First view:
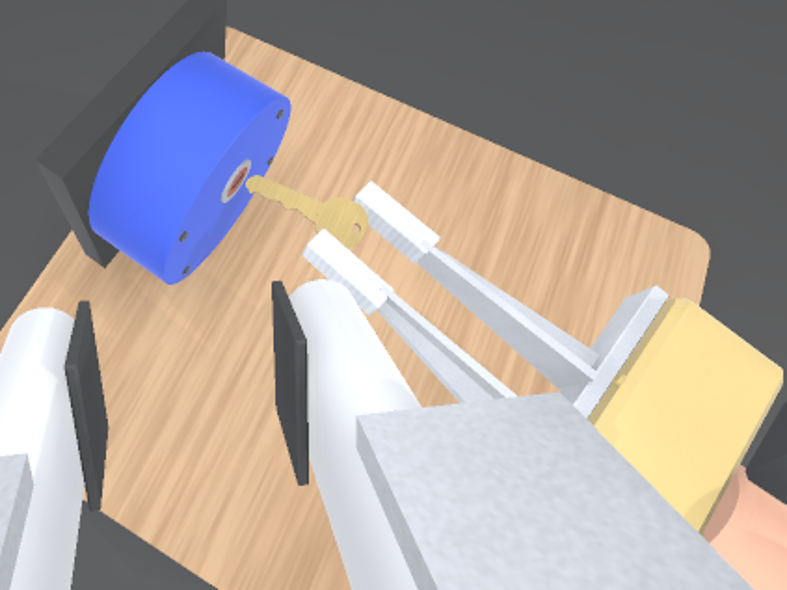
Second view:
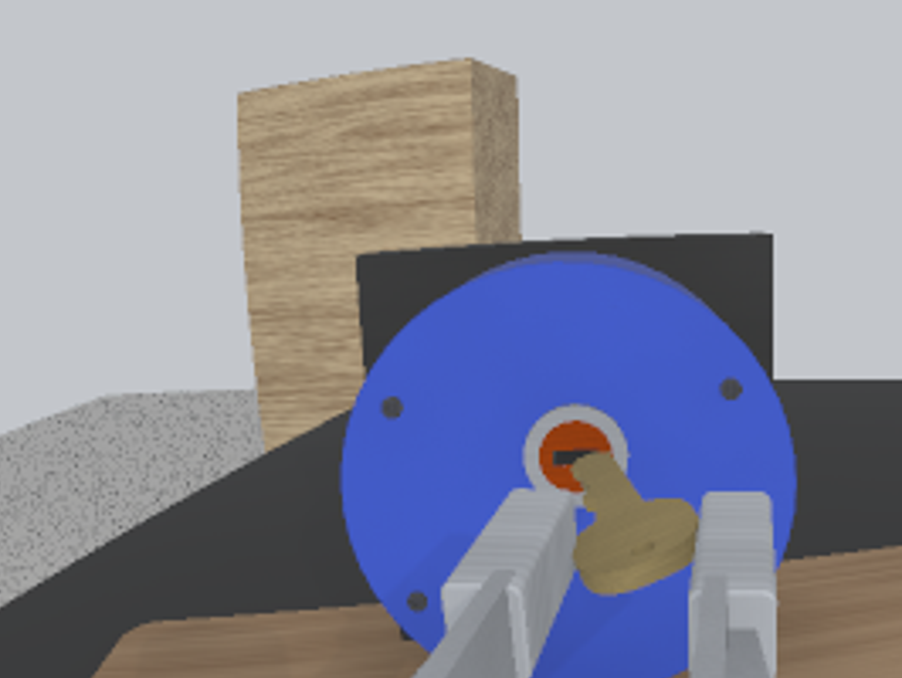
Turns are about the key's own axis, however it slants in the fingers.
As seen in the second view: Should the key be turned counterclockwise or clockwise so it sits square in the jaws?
Clockwise
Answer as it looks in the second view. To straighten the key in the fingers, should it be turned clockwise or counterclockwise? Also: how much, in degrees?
18° clockwise
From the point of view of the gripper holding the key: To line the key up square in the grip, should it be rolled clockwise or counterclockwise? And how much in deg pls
18° clockwise
